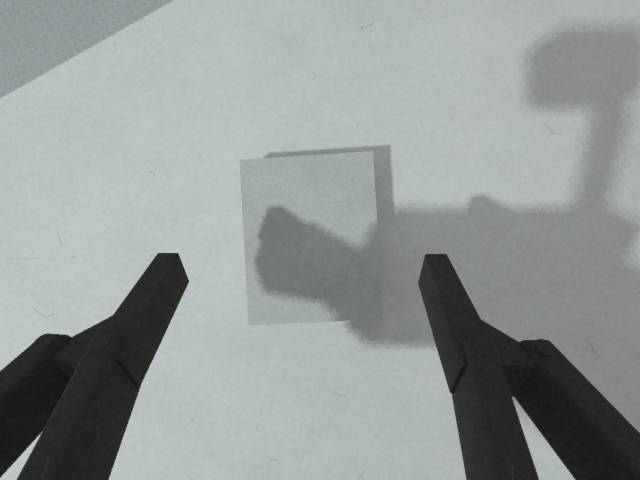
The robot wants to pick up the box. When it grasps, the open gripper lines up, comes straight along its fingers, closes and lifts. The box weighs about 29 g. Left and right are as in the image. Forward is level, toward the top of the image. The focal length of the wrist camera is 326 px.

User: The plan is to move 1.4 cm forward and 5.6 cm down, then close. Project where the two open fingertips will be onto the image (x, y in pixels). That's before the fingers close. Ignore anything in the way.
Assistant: (230, 234) and (391, 234)

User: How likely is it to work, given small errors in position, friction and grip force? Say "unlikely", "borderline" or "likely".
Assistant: likely
